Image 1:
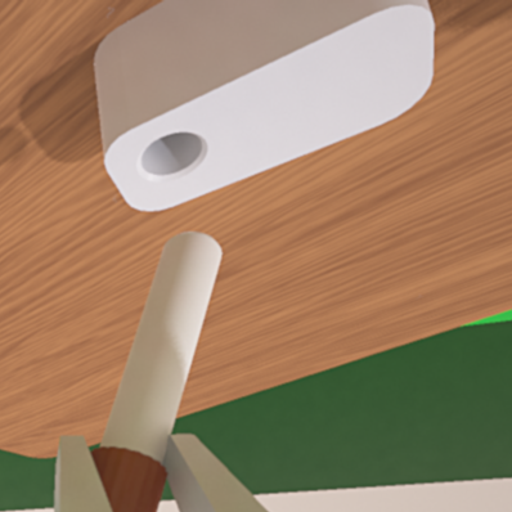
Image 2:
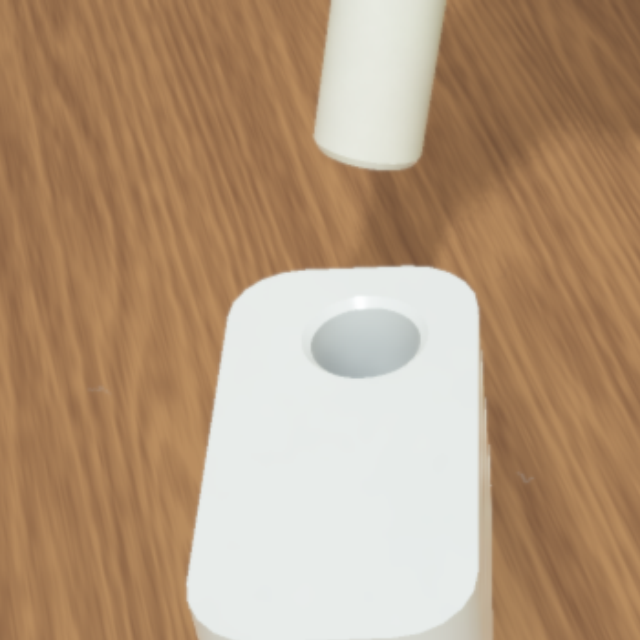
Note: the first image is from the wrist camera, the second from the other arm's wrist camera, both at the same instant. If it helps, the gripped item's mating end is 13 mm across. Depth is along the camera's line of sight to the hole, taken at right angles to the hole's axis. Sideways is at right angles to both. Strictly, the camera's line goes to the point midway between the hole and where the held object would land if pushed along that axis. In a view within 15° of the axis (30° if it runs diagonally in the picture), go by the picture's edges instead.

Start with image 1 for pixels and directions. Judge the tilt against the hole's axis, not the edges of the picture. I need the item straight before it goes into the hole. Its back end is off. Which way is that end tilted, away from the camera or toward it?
Toward the camera.

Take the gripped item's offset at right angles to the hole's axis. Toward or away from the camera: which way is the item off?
Toward the camera

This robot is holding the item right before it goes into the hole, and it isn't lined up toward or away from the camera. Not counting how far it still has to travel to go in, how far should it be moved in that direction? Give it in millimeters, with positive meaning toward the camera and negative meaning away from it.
-4 mm

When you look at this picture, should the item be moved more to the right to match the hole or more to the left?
left

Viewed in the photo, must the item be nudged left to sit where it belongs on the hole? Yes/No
Yes

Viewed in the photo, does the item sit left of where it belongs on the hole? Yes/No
No

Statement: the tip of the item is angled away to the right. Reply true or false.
true
